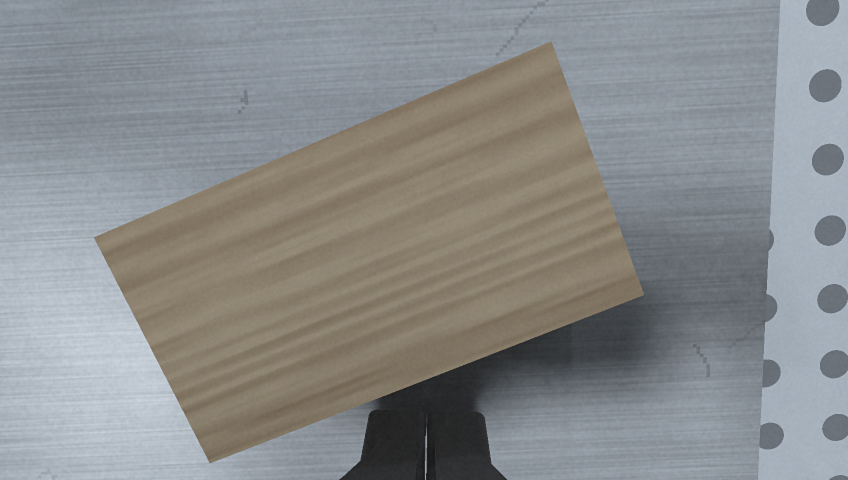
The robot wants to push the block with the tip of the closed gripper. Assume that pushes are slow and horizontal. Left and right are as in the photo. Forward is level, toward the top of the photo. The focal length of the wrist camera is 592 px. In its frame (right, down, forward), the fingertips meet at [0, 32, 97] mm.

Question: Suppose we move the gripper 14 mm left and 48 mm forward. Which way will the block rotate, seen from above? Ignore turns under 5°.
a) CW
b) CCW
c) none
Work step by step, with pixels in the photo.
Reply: The push goes from [426, 437] to [331, 135].
In the photo, it goes mostly up.
The center of mass is at [382, 239]. Projected to the push's height, it's at [389, 226].
The push's line passes left of the center of mass.
Pushing up, left of the center of mass, turns it clockwise.
Answer: a
